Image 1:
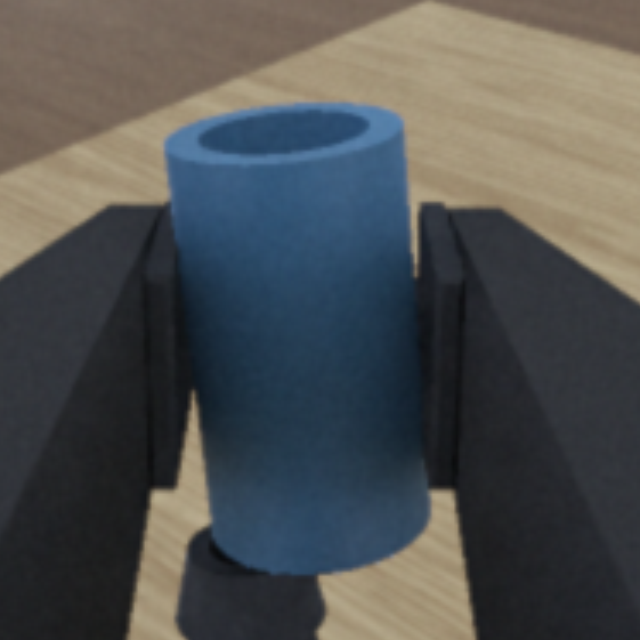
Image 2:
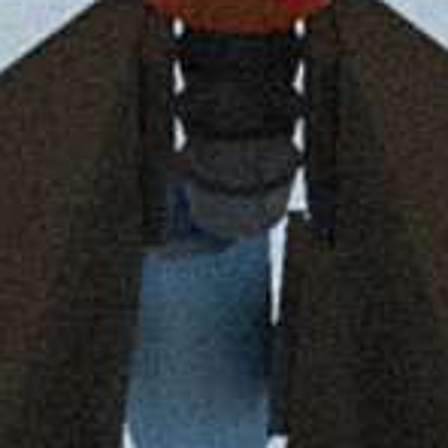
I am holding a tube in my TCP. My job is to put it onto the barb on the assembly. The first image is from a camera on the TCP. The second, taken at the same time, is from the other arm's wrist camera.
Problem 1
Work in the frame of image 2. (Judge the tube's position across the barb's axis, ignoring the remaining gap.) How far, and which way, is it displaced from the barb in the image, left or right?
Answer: 5.8 mm left
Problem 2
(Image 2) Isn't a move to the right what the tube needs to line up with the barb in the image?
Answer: Yes
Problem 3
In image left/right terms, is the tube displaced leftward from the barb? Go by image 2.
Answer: Yes
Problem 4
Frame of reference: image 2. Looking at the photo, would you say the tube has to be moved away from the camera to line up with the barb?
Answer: No
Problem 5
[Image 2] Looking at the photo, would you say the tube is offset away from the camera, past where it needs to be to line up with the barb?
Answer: Yes
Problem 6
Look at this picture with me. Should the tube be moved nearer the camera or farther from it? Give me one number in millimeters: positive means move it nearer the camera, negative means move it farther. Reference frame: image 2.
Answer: +2.4 mm
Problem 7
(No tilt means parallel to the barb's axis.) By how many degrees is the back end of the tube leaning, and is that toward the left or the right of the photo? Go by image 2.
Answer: 3°, toward the right.
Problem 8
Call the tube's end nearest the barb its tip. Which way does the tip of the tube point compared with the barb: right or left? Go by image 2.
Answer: Left
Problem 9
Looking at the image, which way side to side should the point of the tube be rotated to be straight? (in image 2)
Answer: Right
